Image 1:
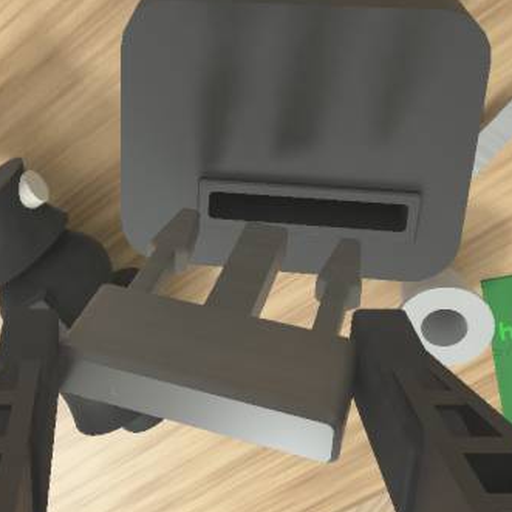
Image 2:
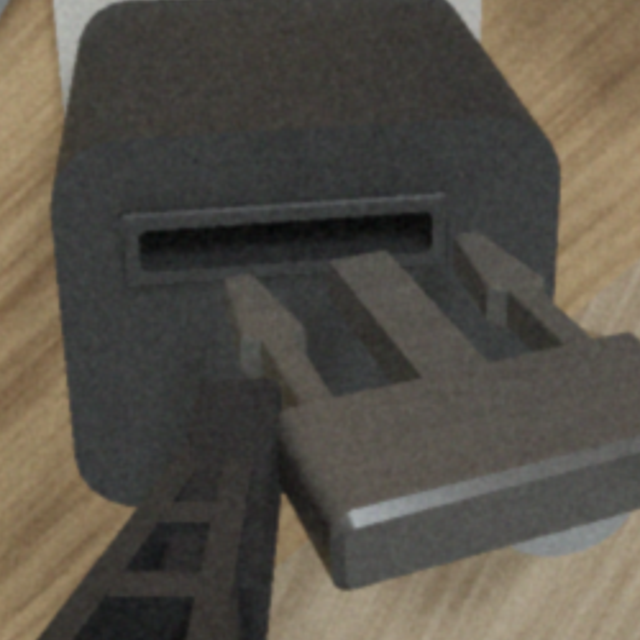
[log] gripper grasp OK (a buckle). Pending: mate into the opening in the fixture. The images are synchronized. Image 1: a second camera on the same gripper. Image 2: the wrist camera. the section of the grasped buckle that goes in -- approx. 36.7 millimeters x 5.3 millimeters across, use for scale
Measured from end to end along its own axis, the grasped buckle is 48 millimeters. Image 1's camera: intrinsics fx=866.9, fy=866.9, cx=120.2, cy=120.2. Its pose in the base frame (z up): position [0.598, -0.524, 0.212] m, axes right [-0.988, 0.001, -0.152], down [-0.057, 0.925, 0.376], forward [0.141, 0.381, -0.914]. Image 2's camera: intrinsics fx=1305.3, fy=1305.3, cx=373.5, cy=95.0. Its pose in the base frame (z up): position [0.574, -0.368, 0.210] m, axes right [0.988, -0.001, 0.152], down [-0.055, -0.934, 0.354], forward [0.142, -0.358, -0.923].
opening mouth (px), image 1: [306, 211]
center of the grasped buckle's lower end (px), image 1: [267, 235]
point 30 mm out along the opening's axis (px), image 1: [314, 300]
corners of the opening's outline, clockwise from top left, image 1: [209, 191], [409, 204], [405, 232], [207, 218]
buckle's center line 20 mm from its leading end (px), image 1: [239, 295]
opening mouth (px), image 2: [288, 241]
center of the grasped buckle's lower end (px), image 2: [356, 273]
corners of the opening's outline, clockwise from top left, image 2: [137, 231], [432, 210], [431, 251], [141, 273]
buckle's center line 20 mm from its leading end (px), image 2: [423, 354]
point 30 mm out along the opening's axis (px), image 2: [314, 371]
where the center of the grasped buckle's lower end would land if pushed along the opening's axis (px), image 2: [345, 235]
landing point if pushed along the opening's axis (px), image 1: [267, 210]

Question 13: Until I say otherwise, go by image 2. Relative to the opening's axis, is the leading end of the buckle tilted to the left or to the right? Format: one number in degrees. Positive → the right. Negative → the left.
-13.1

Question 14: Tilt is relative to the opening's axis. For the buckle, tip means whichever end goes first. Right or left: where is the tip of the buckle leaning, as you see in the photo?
left

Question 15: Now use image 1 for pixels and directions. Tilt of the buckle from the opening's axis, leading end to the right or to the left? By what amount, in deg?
13.2° right

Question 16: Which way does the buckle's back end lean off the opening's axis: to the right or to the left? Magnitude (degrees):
13.2° left
